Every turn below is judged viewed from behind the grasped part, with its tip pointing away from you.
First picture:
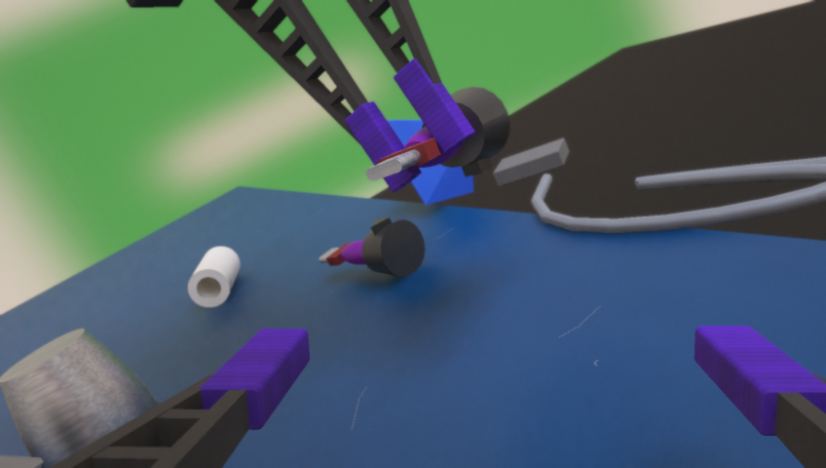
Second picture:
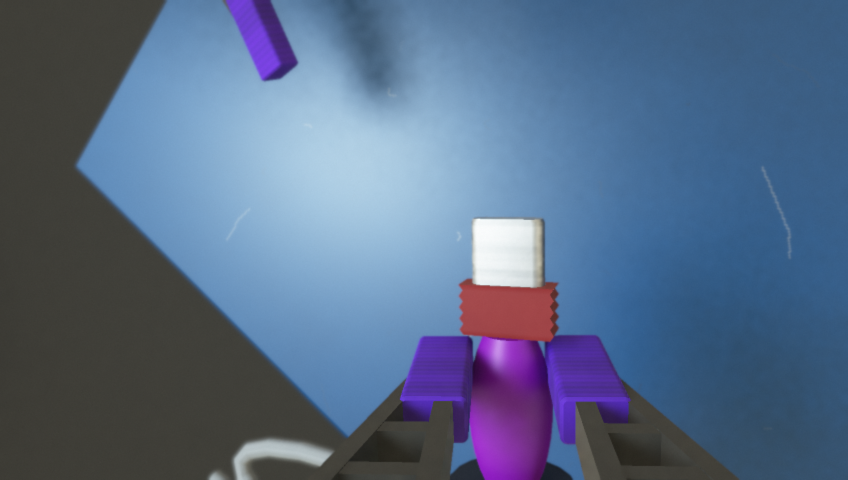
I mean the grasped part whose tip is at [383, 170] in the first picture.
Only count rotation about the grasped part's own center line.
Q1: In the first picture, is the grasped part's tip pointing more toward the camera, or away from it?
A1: toward

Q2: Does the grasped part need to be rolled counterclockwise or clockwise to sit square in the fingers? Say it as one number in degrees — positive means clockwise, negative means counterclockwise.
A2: 15

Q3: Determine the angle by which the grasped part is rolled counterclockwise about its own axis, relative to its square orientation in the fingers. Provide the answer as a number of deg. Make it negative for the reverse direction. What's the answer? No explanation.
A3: 15
